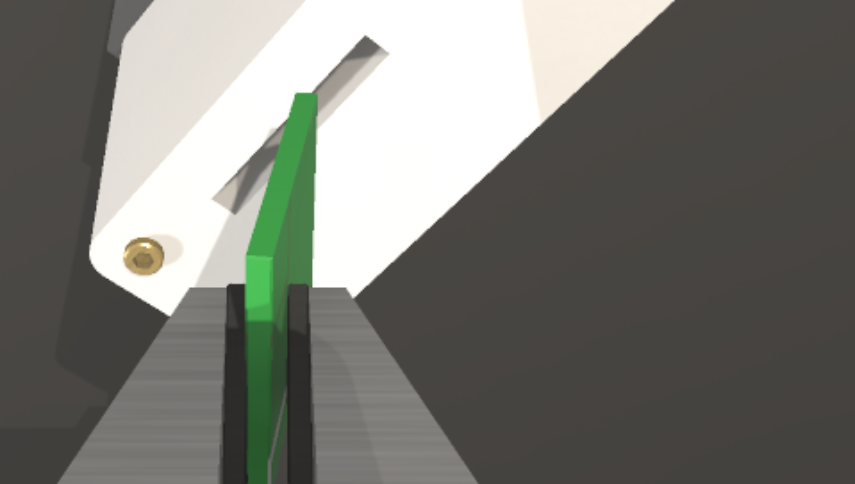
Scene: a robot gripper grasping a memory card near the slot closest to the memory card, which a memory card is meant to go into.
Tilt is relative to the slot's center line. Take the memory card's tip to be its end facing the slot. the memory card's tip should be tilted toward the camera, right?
yes

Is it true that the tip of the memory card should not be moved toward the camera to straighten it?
No

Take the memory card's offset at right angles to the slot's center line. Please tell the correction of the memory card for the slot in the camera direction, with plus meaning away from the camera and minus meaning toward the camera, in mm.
-1.1 mm

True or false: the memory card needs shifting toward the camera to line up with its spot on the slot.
True

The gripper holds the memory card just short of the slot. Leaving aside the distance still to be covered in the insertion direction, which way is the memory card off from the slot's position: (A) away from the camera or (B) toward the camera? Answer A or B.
A

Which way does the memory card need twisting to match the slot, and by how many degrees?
Clockwise, 39°

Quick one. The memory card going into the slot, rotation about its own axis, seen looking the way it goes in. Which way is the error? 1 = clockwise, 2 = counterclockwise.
2

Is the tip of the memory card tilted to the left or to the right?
The tip is tilted to the right.

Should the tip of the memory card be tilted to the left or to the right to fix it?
The tip should be tilted to the left.

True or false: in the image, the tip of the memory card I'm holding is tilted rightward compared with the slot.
True
